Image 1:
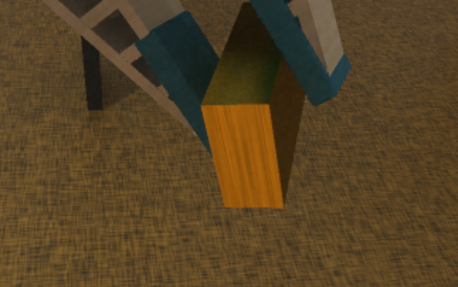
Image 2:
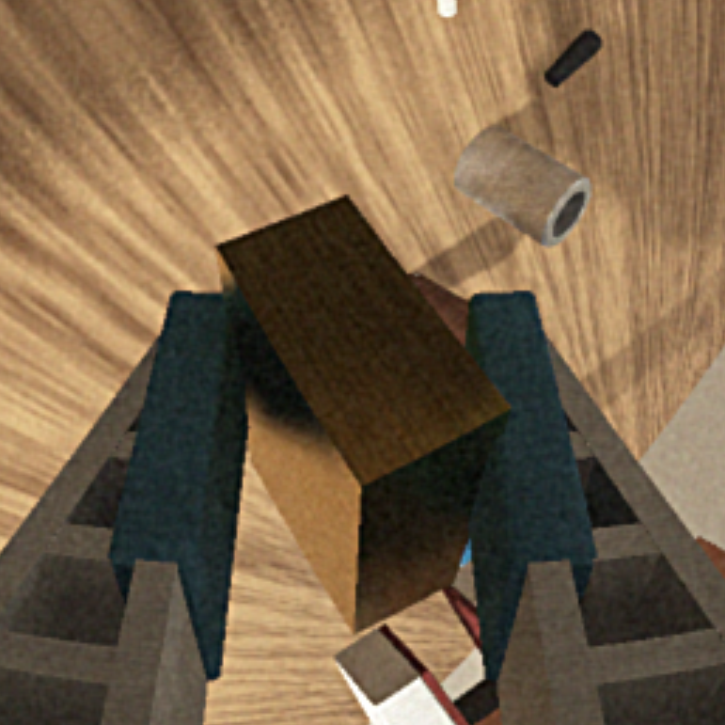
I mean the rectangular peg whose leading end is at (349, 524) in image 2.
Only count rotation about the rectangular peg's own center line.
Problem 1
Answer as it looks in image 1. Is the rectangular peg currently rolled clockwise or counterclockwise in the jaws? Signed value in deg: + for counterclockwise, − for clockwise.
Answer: -29

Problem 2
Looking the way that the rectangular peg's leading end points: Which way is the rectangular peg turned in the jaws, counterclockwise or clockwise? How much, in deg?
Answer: Counterclockwise, 29 degrees

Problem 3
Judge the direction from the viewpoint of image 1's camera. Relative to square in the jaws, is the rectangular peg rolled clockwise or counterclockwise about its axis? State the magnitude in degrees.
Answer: Clockwise, 29 degrees

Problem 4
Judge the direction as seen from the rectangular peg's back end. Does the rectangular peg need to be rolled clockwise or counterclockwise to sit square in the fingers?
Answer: Clockwise
